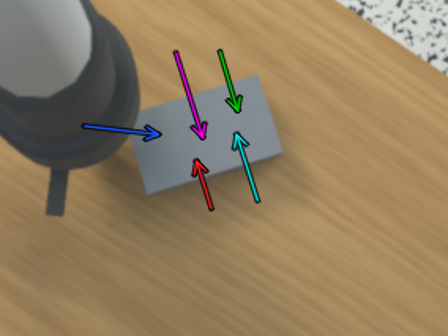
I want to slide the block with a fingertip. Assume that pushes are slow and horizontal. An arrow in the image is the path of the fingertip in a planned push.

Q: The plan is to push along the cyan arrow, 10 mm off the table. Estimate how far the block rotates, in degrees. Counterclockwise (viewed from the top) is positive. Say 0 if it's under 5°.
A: 29
